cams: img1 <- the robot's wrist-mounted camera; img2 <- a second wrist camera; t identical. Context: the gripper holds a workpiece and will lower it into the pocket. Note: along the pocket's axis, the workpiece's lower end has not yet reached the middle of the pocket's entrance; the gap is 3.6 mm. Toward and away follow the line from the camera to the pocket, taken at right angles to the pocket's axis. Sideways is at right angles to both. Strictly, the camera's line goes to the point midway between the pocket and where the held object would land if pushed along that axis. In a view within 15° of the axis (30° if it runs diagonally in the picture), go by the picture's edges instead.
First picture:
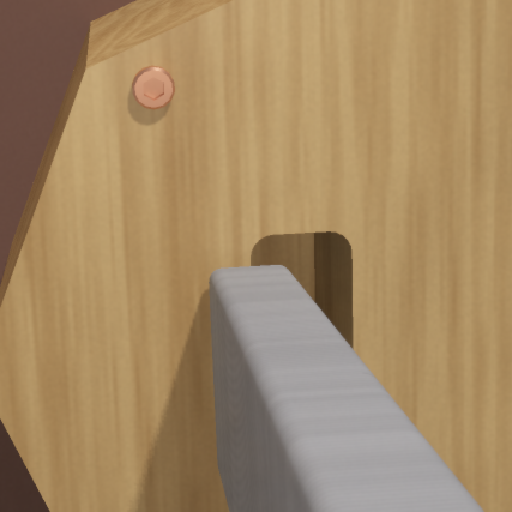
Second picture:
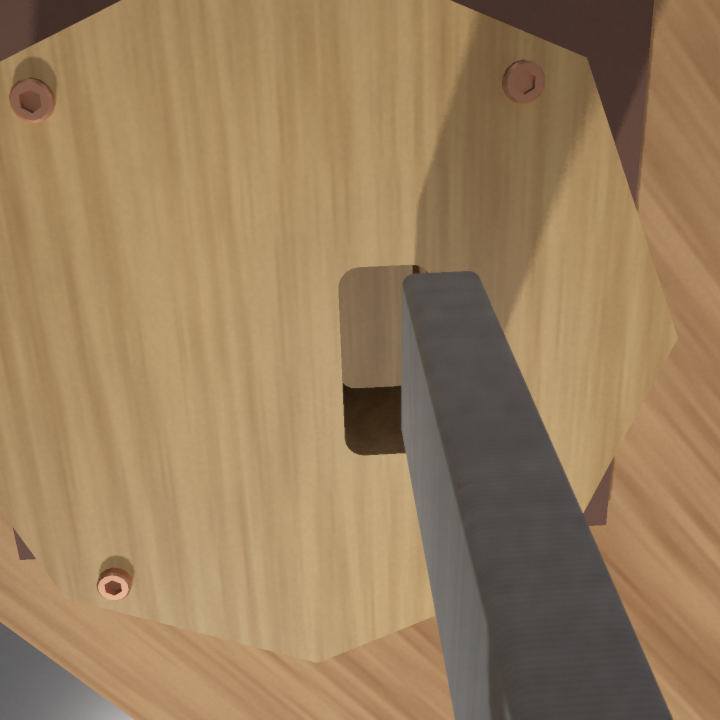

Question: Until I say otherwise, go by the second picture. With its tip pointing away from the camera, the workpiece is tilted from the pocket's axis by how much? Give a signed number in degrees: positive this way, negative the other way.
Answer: -8
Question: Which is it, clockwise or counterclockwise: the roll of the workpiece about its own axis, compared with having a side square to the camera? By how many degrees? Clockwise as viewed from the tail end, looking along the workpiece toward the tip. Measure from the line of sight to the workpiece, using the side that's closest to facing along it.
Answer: 15° clockwise
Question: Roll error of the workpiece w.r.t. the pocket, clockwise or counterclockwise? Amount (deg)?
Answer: 0°
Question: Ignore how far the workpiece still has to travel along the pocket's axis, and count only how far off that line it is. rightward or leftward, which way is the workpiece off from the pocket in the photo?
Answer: rightward
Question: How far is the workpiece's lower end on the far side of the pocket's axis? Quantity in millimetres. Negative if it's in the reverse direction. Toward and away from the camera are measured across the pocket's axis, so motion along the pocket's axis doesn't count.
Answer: -0.1
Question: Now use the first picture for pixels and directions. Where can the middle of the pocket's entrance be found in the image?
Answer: (303, 341)
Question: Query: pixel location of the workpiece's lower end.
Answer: (254, 370)
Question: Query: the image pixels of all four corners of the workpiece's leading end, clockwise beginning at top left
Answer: (208, 268), (290, 263), (299, 471), (217, 476)
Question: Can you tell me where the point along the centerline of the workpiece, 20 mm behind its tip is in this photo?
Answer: (278, 425)
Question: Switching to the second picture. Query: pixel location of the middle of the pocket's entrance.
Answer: (387, 364)
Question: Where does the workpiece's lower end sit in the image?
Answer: (438, 358)
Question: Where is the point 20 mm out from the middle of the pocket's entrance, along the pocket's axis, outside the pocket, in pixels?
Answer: (400, 424)
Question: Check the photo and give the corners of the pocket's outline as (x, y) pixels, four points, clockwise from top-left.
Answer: (337, 268), (432, 263), (432, 451), (345, 456)
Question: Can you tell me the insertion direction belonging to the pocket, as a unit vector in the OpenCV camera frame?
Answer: [-0.06, -0.38, 0.92]
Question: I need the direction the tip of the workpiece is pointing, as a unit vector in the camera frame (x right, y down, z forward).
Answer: [-0.06, -0.50, 0.86]
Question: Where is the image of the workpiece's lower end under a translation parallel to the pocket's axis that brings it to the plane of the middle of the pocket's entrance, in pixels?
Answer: (435, 349)
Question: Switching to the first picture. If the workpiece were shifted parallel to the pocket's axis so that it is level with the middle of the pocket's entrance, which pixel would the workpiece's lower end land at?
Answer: (250, 358)
